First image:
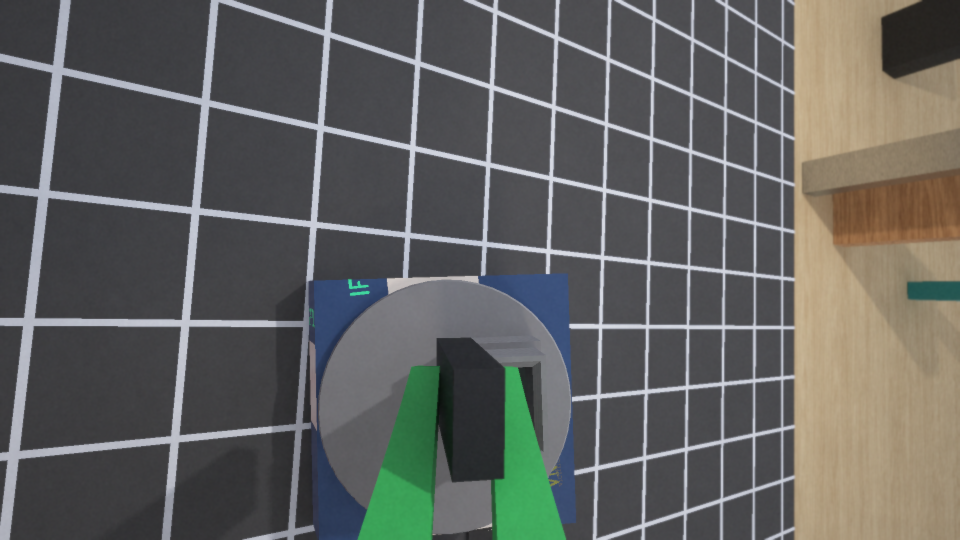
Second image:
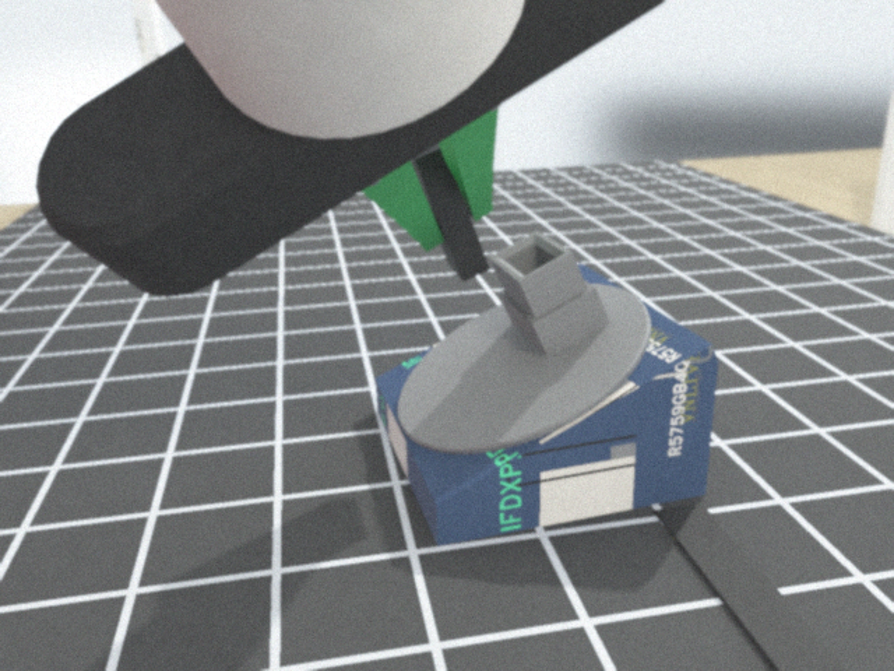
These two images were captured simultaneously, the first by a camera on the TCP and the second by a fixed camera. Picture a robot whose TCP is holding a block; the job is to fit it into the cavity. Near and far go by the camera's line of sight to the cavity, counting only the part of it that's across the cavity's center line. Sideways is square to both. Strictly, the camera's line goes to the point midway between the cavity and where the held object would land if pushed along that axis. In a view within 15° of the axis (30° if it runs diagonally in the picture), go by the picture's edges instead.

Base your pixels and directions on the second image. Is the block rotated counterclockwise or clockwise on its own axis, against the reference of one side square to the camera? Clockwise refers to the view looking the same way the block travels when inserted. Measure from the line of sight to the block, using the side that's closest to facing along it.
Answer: Counterclockwise

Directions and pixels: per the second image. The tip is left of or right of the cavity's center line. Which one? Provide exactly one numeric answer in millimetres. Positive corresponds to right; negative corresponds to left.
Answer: -19.1

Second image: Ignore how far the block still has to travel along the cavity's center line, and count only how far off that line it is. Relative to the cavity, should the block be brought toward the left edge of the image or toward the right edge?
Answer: It should be brought toward the right edge.

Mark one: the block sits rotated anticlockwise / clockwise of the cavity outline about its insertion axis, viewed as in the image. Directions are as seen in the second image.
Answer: clockwise

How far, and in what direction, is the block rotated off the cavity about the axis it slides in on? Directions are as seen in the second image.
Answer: 2 degrees clockwise

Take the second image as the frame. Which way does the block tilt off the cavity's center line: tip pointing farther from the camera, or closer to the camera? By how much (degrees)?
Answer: Closer, 1°

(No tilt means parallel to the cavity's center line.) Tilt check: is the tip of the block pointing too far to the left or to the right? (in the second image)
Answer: left

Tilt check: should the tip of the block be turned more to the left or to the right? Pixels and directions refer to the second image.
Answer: right

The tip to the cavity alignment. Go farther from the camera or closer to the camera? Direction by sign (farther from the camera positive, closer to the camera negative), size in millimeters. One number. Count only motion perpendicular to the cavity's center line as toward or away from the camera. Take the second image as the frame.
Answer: -7.5

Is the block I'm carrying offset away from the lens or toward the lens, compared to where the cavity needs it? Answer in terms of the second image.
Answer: It's offset away from the lens.

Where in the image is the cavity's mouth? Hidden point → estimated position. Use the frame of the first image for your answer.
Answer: (515, 408)

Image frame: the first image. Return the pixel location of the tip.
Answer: (453, 373)

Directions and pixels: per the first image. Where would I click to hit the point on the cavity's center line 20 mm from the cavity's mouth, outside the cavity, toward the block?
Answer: (530, 433)

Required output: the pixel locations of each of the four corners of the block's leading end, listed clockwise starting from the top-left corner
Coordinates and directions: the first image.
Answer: (436, 337), (470, 337), (470, 409), (435, 411)

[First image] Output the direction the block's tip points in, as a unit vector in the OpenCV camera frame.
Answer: [-0.16, 0.03, 0.99]

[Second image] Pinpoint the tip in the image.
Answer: (468, 267)

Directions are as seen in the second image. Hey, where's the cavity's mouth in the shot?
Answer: (528, 254)

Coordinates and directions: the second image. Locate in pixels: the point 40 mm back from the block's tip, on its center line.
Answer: (424, 153)

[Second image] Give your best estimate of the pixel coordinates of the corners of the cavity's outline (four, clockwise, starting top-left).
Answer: (501, 254), (531, 238), (557, 254), (525, 272)

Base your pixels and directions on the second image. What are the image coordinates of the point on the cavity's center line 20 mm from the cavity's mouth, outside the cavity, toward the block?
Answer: (504, 199)

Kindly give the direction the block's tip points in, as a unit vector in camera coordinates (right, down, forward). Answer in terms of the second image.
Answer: [0.35, 0.84, 0.42]

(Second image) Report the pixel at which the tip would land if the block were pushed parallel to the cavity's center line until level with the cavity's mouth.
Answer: (471, 271)

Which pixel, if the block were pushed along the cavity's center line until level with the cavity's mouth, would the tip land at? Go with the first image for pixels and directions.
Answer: (453, 372)
